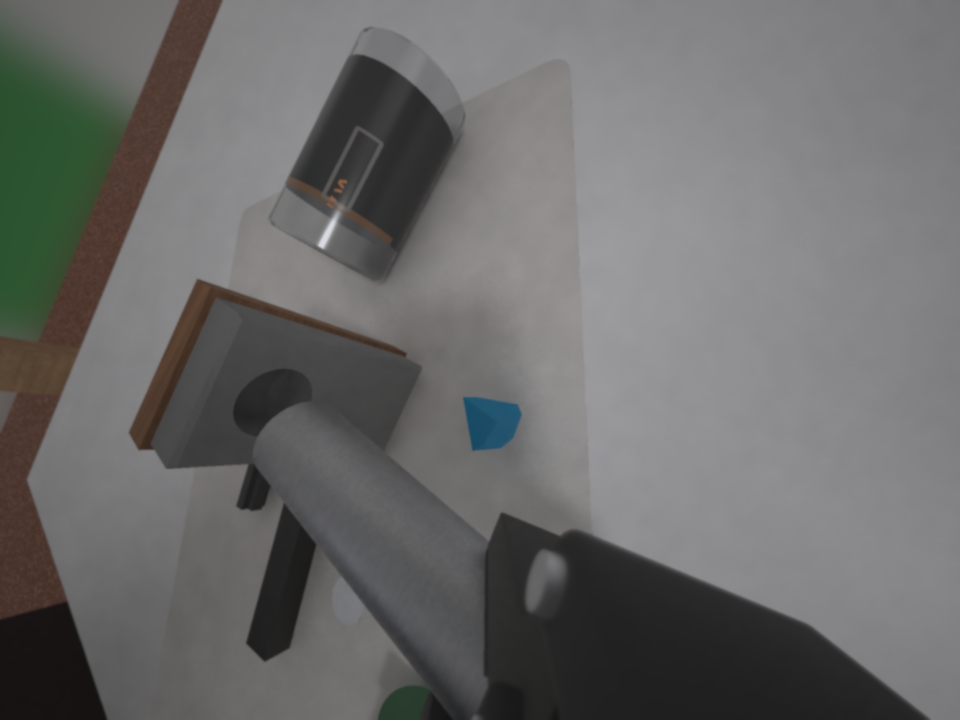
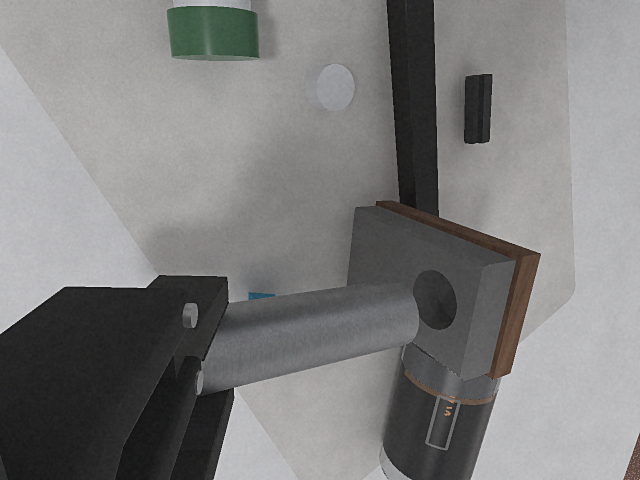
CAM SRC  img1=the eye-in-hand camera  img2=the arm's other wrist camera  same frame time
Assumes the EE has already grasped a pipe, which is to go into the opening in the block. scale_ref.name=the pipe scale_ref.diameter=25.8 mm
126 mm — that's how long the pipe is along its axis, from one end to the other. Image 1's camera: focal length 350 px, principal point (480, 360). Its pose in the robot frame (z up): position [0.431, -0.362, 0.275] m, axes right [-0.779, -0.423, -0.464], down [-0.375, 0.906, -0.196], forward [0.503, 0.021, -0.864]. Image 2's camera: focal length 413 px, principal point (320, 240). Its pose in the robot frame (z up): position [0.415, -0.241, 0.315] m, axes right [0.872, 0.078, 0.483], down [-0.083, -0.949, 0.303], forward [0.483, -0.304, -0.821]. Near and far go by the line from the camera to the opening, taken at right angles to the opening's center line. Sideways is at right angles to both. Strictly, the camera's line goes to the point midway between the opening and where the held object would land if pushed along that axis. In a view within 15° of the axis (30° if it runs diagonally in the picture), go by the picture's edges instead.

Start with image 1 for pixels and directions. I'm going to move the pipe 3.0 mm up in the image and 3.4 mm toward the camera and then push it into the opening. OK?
Not yet. That move goes the wrong way. Shift the pipe 3.0 mm up in the image and 3.4 mm away from the camera. Then slide it straight in.

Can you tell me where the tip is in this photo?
(300, 439)

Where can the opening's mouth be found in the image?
(276, 403)

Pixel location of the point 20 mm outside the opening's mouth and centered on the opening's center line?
(306, 430)

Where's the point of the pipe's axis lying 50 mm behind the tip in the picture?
(407, 550)

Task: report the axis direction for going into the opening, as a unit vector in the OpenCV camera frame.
[-0.78, -0.37, 0.50]

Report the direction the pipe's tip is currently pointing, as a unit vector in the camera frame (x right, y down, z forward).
[-0.76, -0.40, 0.51]

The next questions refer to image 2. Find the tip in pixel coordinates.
(395, 312)

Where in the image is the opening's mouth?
(433, 299)

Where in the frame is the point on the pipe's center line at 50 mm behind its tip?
(281, 334)

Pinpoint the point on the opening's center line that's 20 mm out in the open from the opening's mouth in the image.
(397, 307)

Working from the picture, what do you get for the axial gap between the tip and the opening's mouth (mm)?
24.5 mm

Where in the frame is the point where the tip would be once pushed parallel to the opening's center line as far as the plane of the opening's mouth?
(441, 302)

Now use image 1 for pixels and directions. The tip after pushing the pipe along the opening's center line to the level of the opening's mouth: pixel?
(262, 403)
